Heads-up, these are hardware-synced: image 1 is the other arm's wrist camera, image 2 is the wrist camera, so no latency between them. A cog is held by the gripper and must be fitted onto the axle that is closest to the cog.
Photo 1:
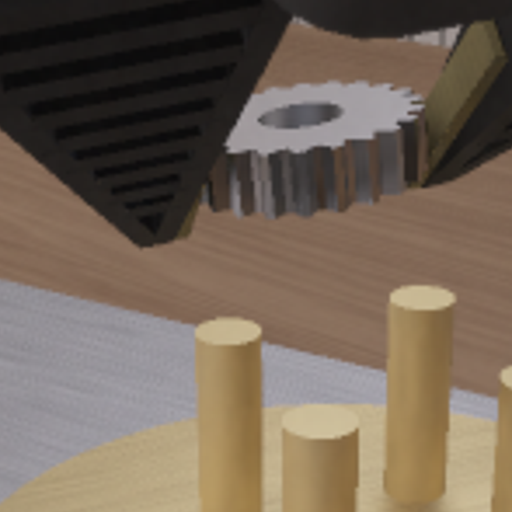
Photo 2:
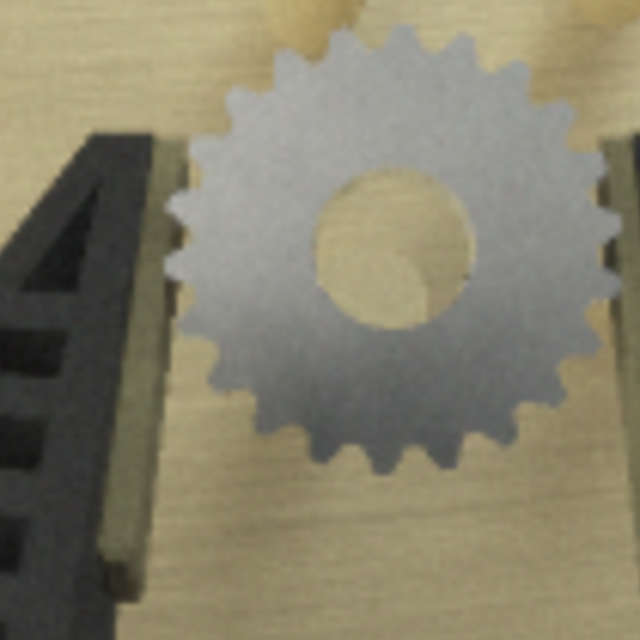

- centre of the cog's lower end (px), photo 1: (307, 176)
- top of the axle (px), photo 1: (320, 421)
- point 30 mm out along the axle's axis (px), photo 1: (322, 207)
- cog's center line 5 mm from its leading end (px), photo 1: (303, 138)
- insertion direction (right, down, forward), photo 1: [0.05, 0.91, 0.42]
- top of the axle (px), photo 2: (368, 304)
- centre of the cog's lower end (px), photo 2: (393, 255)
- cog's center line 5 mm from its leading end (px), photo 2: (393, 250)
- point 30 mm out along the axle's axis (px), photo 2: (404, 293)
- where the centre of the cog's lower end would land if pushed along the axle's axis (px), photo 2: (355, 275)
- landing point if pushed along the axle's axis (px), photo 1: (305, 414)

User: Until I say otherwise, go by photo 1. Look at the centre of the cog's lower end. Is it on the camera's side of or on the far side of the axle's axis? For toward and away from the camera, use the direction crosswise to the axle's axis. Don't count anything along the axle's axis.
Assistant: far side

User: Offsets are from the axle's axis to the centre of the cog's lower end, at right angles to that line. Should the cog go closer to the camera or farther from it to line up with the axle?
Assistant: Closer

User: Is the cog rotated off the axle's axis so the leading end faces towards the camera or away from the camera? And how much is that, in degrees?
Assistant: away, 1°

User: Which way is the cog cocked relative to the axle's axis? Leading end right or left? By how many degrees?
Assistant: right, 5°

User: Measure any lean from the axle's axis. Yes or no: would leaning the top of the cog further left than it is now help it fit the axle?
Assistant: no
